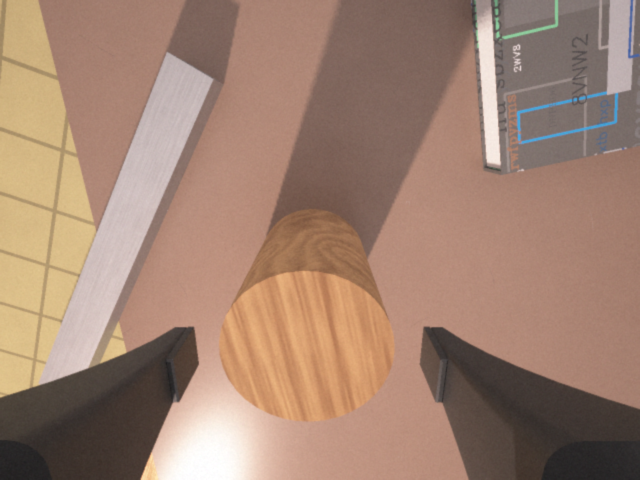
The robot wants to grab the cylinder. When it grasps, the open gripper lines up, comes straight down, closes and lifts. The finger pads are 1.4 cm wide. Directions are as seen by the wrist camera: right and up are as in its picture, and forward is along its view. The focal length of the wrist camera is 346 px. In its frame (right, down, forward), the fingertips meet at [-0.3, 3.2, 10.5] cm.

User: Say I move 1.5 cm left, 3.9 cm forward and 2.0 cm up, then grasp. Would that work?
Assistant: No
